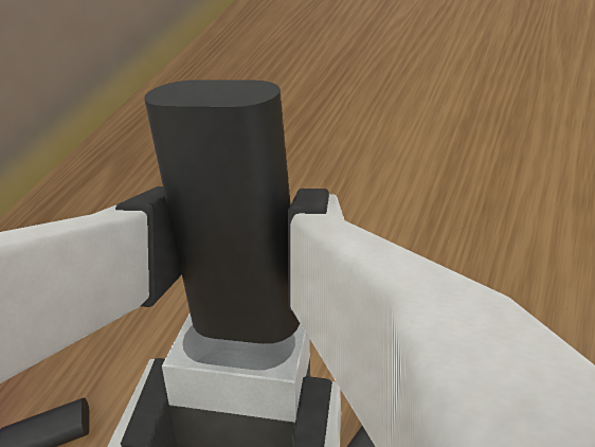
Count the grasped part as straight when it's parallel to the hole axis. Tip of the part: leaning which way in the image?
Right
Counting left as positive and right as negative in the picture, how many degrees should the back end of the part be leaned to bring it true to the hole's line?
-3°
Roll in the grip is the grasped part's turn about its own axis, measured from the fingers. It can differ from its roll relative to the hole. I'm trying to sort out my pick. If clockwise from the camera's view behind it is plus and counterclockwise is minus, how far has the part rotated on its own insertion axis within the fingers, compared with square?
7°
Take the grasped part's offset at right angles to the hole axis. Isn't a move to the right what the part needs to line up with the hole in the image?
No
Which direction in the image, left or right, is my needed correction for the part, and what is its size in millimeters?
Left, 2.5 mm
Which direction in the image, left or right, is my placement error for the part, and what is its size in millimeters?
Right, 2.5 mm
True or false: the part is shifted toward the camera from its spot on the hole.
True
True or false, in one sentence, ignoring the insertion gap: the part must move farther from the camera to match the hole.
True, it must move farther from the camera.
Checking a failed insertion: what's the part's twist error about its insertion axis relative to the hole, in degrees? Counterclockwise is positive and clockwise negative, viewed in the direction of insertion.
-2°
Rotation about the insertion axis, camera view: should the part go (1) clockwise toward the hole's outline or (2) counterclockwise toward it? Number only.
2
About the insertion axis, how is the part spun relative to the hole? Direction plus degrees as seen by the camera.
CW 2°
